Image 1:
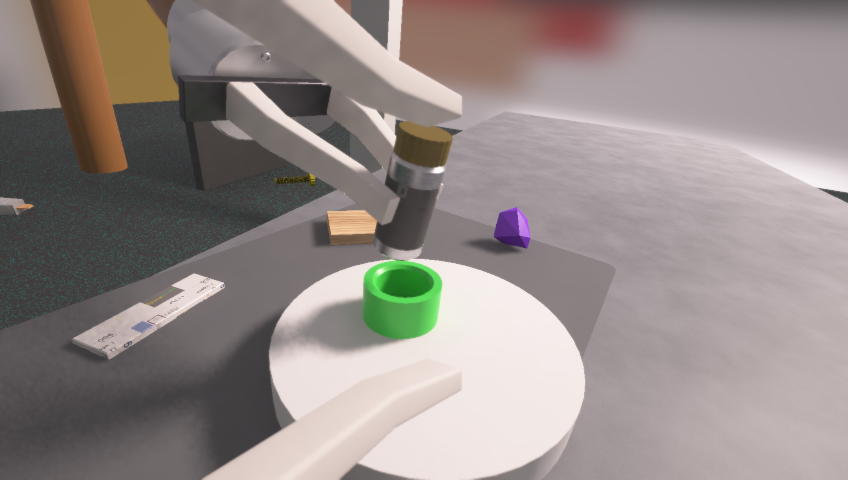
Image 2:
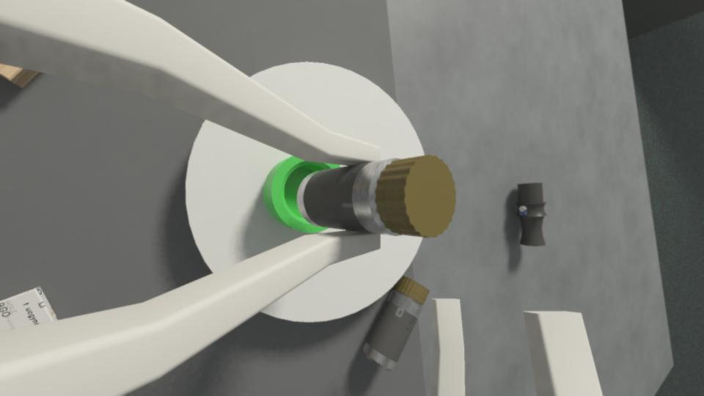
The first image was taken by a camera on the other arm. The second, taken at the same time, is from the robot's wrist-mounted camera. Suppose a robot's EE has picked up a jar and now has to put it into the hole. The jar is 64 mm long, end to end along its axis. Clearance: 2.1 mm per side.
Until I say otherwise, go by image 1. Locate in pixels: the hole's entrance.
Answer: (403, 279)
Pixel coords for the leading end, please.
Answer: (396, 248)
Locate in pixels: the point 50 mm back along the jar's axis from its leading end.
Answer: (418, 161)
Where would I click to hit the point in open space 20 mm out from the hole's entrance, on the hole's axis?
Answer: (405, 248)
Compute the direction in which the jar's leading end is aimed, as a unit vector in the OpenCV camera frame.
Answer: [-0.24, 0.82, 0.52]
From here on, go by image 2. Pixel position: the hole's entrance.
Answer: (312, 192)
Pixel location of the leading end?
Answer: (320, 198)
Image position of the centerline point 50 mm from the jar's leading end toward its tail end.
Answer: (397, 197)
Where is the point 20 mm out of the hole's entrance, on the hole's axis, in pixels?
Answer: (326, 191)
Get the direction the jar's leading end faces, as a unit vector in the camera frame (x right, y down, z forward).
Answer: [-0.61, 0.01, 0.79]
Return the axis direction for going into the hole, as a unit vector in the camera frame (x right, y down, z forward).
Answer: [-0.46, 0.00, 0.89]
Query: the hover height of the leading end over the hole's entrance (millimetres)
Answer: 19.9 mm
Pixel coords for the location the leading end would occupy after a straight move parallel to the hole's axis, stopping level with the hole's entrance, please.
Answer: (306, 198)
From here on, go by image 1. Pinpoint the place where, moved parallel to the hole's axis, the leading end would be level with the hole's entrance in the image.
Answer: (394, 279)
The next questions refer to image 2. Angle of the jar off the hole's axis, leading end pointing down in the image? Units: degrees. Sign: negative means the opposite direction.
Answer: 0.6
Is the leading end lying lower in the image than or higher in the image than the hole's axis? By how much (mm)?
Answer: Lower, 3.5 mm
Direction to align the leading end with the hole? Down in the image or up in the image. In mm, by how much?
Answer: Up, 3.5 mm
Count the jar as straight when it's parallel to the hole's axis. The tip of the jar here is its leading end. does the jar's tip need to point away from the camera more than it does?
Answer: yes
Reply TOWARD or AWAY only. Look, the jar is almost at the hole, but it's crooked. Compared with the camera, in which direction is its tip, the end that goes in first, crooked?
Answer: TOWARD
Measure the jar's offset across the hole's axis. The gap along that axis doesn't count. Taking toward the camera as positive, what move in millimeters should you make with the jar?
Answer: -3.5 mm
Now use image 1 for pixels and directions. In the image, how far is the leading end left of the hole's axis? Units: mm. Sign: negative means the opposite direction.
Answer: 4.9
